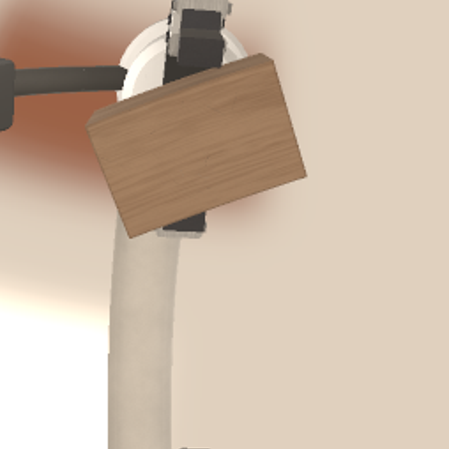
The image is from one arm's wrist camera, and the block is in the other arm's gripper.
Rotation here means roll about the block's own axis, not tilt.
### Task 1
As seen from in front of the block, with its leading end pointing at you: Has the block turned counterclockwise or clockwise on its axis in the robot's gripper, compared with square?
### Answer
counterclockwise

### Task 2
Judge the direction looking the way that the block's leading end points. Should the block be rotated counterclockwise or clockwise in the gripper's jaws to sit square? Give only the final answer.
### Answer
counterclockwise

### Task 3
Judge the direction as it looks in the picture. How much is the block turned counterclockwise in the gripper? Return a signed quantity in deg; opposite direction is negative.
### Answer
+24

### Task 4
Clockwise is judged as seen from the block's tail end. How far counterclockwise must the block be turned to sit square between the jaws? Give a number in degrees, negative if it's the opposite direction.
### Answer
+24
